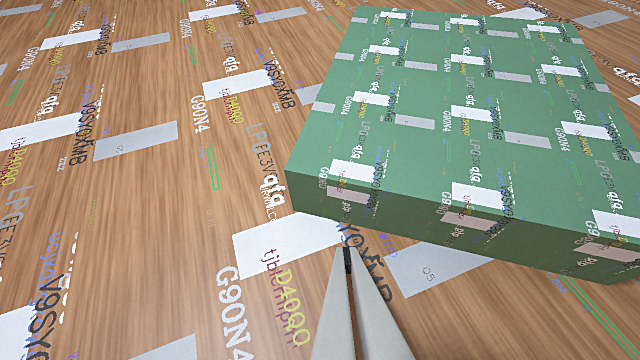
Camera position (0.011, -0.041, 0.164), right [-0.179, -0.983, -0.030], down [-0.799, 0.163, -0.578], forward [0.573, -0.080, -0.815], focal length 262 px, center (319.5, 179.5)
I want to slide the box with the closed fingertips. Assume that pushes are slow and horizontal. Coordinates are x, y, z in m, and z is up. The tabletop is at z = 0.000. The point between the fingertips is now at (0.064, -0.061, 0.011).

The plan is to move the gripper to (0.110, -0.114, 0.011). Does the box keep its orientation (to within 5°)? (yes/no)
yes

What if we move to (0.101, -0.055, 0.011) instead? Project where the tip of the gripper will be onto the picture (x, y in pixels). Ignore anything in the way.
(323, 200)

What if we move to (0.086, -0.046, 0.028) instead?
(312, 209)

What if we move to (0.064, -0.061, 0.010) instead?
(345, 252)
